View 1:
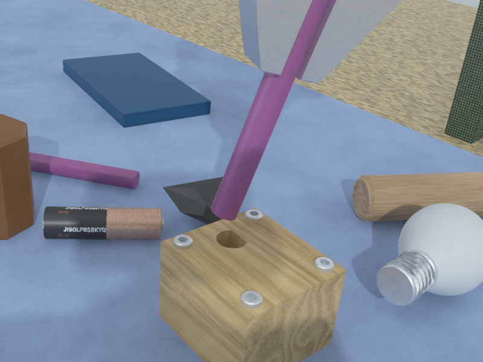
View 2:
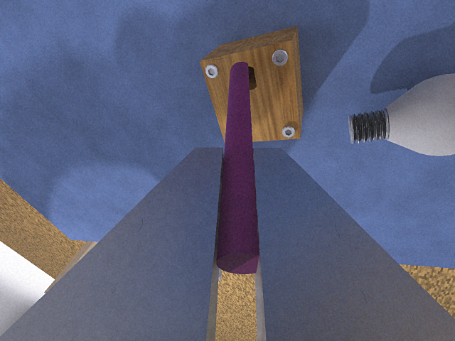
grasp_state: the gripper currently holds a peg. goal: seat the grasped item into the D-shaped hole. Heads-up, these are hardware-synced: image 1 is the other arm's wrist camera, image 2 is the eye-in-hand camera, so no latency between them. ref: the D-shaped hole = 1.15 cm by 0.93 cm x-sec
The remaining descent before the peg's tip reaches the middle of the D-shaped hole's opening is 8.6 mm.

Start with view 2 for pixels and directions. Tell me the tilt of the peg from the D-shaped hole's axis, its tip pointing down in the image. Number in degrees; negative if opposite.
-5

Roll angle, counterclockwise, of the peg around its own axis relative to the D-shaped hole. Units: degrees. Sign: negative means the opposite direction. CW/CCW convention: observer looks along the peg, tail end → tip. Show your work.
Across its tip, its midline runs from [232, 73] to [250, 73]
Matched to the D-shaped hole, that would run from [232, 75] to [249, 70]
So it's rolled about 15° clockwise
Final answer: -15

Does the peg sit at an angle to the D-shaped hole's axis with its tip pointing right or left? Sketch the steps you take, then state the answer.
Tip at [241, 73]
50 mm back along its center line: [241, 146]
If it were straight, that would be at [199, 130]
The difference has a component of 40.8 px right
At about 3.31 px/mm, that's 40.8 / 3.31 = 12.3 mm
Its tail end leans asin(12.3 / 50) = 14° that way, so its tip points left
Final answer: Left

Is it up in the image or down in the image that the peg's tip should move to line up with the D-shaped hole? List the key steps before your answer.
Tip at [241, 73], D-shaped hole at [248, 78]
Gap along the axis ≈ 8.6 mm
Pushed straight in, it lands at [245, 67]
Its miss has a component of 11.1 px up in the image
Scale that way ≈ 2.16 px/mm
Offset = 11.1 / 2.16 = 5.1 mm
Final answer: Down
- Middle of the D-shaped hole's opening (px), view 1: [231, 239]
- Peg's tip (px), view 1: [224, 212]
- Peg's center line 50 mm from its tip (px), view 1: [275, 86]
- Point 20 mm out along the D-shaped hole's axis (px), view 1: [236, 190]
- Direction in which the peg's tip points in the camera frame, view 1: [-0.35, 0.84, 0.43]
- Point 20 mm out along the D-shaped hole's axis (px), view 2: [237, 95]
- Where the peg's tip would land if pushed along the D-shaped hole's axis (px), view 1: [222, 232]

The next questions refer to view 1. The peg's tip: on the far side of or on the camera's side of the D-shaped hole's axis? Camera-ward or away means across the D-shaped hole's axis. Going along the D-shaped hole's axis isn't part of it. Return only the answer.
Far side

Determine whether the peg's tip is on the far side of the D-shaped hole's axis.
Yes

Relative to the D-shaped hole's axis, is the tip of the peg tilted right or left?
Left

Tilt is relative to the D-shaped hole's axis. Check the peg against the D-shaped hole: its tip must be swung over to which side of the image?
Right
